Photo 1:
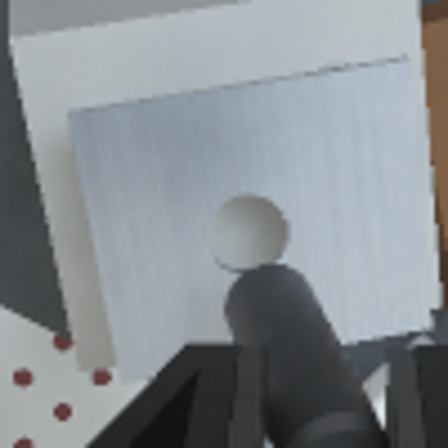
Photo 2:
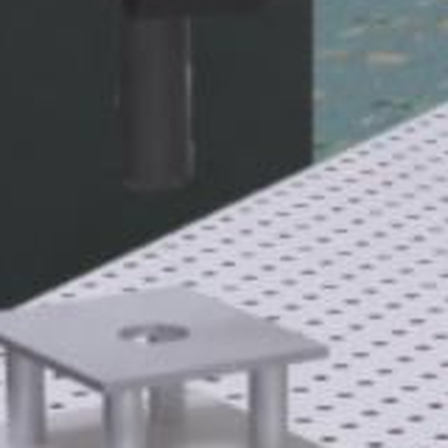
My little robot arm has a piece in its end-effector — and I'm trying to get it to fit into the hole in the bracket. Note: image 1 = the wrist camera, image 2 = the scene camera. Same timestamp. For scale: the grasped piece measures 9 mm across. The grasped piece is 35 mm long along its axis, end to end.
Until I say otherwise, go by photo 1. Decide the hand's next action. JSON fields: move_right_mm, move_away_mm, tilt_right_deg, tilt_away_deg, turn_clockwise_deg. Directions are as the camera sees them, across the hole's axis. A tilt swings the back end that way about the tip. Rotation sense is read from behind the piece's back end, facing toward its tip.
{"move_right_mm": 0.7, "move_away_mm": 0.1, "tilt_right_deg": -1, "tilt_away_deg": 0, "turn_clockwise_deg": 0}
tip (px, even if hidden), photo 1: (268, 302)
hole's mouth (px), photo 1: (248, 235)
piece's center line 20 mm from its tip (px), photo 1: (305, 388)
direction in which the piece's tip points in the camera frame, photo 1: [-0.19, -0.46, 0.87]
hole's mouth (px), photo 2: (154, 333)
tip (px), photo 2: (155, 184)
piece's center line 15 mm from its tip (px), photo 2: (152, 64)
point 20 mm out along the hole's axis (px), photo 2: (152, 177)
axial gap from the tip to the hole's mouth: 19.2 mm
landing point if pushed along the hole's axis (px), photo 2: (157, 334)
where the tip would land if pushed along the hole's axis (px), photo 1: (241, 236)
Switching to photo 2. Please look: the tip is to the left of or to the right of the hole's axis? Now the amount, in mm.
0.4 mm right
